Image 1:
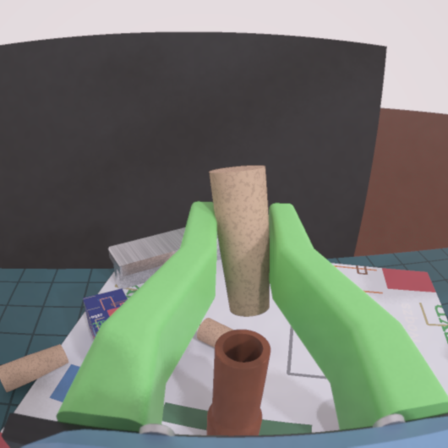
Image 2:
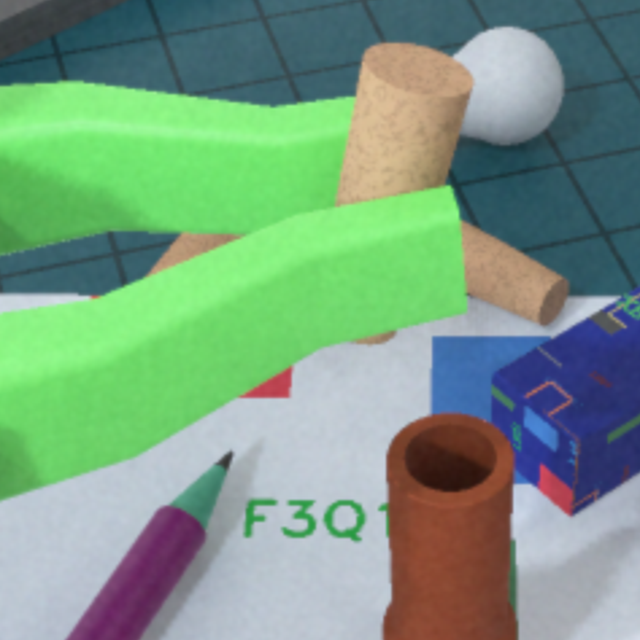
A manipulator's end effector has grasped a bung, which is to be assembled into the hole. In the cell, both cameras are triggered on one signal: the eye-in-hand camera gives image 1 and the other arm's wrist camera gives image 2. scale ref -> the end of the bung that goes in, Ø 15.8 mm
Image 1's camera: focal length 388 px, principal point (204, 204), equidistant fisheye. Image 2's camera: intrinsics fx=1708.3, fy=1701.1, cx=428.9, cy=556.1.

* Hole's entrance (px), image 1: (242, 347)
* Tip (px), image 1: (249, 307)
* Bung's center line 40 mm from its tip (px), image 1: (238, 185)
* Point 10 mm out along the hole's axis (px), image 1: (244, 330)
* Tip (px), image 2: (357, 321)
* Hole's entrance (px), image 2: (450, 457)
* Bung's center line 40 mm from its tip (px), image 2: (411, 100)
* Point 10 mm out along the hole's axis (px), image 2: (450, 419)
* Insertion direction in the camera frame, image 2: [0.01, 0.63, 0.77]
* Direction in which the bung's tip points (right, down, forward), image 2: [-0.23, 0.74, 0.63]
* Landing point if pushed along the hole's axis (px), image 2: (365, 464)
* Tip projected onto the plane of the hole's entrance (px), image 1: (241, 375)
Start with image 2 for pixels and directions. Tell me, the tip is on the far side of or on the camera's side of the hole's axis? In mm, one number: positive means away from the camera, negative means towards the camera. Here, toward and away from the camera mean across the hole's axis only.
-1.3
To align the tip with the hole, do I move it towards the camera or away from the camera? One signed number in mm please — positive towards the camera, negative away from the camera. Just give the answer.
-1.3
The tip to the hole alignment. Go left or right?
Right
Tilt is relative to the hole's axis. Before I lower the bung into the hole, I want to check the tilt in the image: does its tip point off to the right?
No
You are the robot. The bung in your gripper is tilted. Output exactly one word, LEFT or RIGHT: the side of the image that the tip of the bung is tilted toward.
LEFT
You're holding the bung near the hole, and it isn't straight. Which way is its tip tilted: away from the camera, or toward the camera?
toward
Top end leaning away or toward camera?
away
